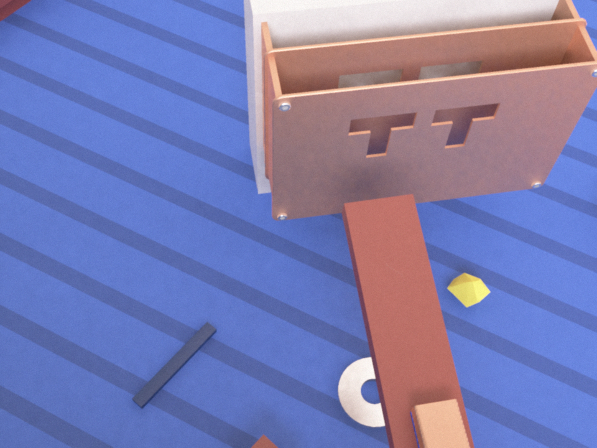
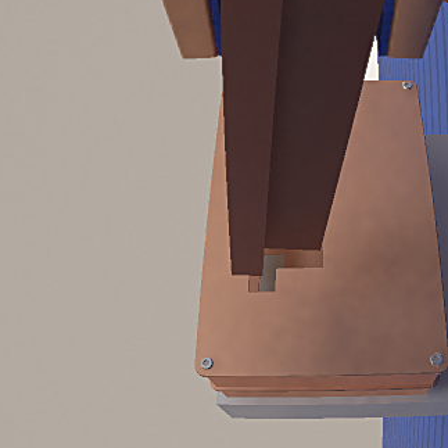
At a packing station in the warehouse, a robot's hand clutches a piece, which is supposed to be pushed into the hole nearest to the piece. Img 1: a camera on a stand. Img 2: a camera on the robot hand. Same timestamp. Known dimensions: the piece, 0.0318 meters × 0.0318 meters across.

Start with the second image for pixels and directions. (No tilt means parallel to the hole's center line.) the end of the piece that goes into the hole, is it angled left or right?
left
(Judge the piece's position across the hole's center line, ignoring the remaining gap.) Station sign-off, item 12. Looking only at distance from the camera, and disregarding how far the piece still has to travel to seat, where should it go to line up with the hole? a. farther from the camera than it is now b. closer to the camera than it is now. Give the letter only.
a
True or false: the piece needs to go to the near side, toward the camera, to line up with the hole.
False
